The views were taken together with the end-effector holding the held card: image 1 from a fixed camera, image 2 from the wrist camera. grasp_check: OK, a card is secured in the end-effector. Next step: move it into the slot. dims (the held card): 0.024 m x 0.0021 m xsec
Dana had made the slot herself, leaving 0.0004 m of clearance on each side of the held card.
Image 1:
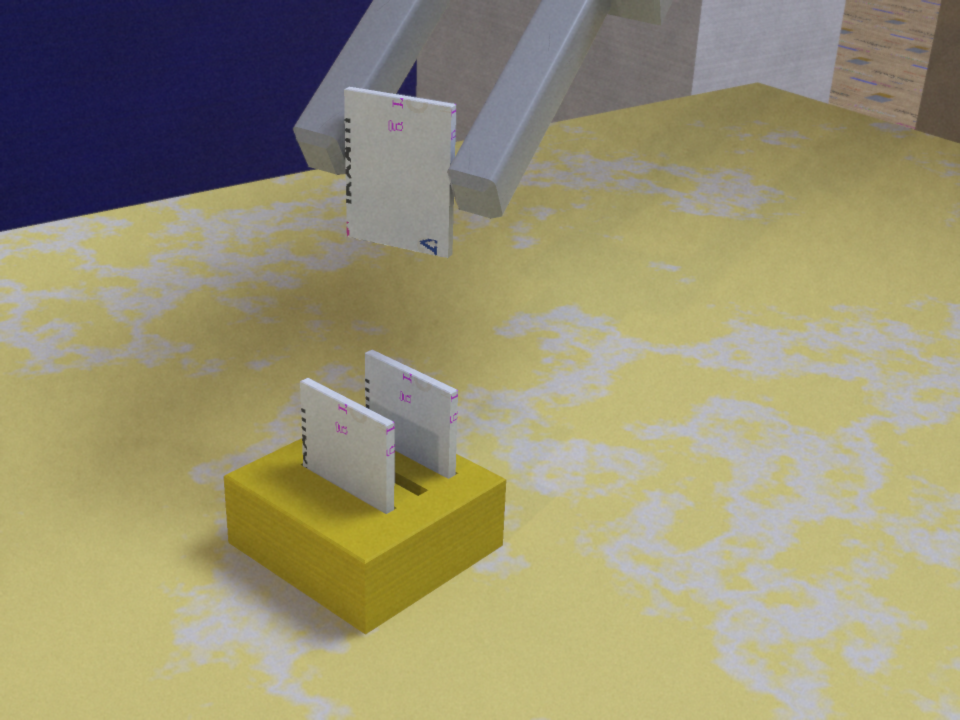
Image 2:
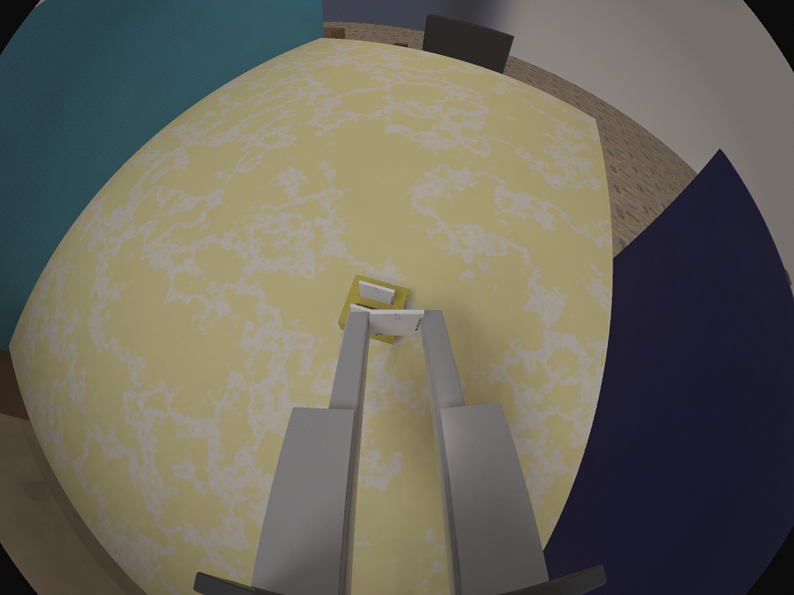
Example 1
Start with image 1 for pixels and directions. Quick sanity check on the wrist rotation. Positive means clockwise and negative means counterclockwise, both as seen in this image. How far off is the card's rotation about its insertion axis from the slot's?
-17°
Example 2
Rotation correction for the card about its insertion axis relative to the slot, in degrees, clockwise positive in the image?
+17
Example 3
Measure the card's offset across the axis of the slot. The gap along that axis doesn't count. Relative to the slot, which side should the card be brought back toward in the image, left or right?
Left
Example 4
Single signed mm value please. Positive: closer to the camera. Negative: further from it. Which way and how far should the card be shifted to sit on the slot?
30.7
